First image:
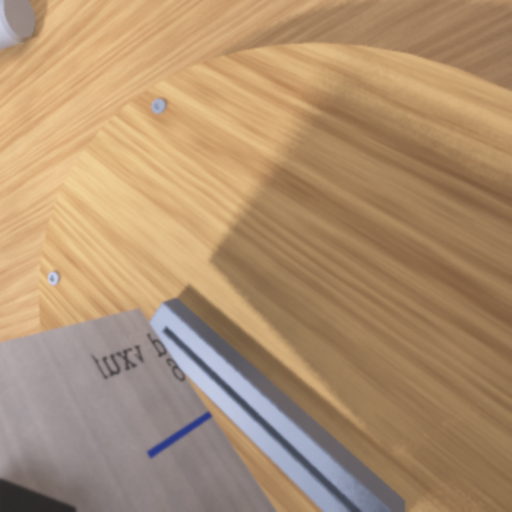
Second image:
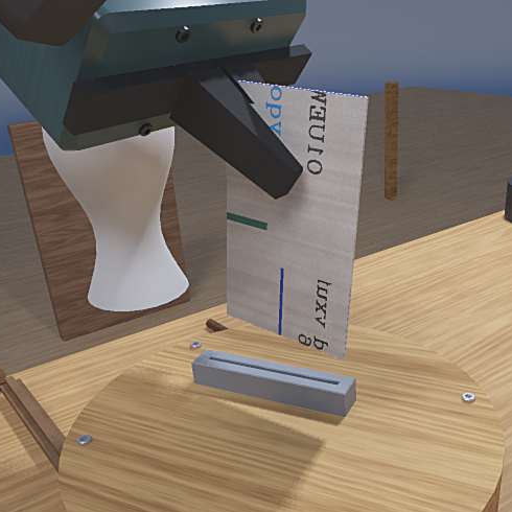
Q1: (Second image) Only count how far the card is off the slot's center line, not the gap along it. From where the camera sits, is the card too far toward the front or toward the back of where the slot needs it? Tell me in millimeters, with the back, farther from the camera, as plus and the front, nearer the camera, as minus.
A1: -2.9 mm

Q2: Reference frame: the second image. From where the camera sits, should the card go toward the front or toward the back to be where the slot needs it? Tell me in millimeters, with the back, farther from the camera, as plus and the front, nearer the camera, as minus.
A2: +2.9 mm

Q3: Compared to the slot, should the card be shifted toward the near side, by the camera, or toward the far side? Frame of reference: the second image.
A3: Toward the far side, 2.9 mm.

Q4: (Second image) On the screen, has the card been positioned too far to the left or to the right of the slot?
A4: It has been positioned too far to the right.

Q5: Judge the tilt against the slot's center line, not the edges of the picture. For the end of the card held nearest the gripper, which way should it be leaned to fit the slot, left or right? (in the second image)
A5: left

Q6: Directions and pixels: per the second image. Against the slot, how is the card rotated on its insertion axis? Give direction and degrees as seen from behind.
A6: Clockwise 12°

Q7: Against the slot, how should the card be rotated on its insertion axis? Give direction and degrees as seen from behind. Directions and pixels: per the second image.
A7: Anticlockwise 12°

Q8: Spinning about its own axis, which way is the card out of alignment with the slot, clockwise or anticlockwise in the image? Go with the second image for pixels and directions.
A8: It's out clockwise.
